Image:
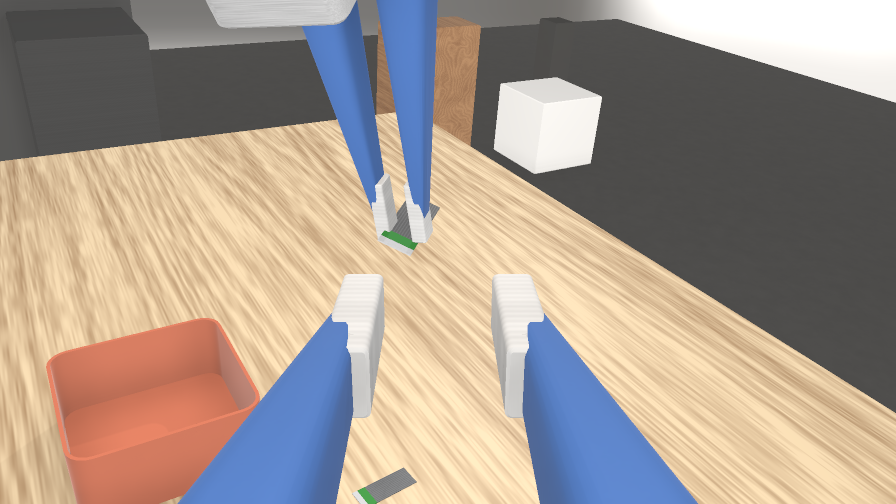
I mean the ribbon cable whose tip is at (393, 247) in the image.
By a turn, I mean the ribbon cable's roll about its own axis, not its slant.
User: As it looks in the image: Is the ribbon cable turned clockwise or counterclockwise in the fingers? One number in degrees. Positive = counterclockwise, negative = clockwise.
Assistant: -25

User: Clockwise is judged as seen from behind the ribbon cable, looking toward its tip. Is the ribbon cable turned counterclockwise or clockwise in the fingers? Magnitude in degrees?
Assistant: Counterclockwise, 25 deg

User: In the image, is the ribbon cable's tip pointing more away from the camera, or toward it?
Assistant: Toward

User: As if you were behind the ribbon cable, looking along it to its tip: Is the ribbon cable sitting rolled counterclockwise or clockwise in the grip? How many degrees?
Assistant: Counterclockwise, 25 deg

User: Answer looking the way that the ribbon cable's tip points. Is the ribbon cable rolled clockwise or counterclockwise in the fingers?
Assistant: Counterclockwise
